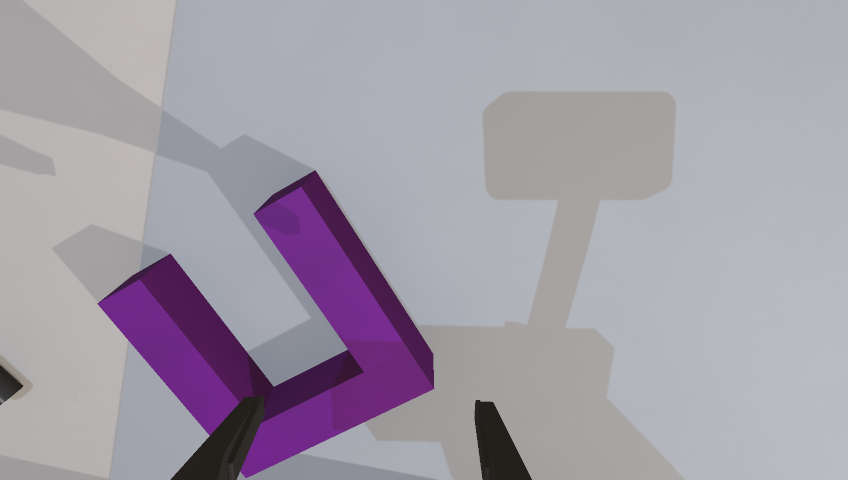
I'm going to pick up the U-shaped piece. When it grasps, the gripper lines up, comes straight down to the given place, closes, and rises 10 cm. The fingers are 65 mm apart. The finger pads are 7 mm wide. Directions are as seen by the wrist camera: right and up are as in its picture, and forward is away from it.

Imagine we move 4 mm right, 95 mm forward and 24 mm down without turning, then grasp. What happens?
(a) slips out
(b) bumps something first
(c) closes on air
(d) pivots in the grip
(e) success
b

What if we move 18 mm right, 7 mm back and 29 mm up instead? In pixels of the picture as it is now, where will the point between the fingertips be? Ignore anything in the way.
[428, 317]
